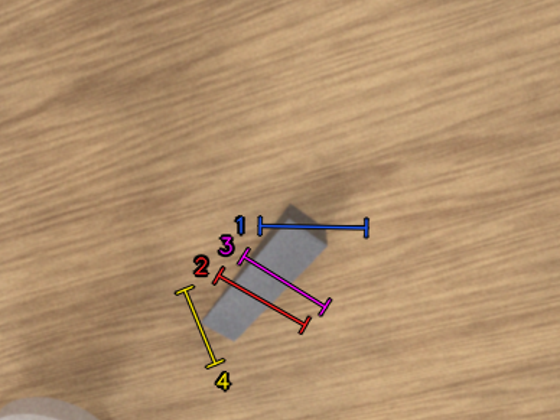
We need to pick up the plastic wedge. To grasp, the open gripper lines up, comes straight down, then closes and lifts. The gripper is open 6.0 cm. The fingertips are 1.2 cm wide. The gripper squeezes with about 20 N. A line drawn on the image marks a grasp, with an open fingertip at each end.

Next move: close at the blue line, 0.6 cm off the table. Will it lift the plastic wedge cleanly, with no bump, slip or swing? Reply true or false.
false
